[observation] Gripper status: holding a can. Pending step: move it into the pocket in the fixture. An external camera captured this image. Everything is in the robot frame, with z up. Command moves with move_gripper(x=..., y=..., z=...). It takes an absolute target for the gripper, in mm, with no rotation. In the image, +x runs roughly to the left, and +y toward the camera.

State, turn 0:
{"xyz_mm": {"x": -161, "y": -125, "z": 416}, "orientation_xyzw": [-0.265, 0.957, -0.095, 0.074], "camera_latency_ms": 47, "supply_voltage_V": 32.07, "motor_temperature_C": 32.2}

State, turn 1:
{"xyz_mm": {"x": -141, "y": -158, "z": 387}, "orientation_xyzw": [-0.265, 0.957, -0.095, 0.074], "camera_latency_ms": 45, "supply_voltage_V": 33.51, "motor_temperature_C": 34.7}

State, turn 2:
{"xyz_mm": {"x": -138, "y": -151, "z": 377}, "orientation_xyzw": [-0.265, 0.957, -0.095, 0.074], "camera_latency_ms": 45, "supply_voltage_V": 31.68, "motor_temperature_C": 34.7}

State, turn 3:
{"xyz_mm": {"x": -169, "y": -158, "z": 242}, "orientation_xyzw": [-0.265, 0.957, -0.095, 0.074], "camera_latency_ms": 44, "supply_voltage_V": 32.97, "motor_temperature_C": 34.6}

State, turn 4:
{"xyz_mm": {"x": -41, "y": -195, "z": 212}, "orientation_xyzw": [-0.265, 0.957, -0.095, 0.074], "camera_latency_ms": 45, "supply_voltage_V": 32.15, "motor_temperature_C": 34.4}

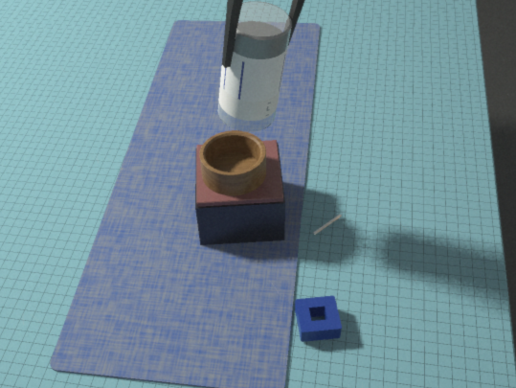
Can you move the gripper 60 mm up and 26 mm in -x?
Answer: move_gripper(x=-67, y=-195, z=272)
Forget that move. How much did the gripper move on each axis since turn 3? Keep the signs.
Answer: {"x": 128, "y": -37, "z": -30}
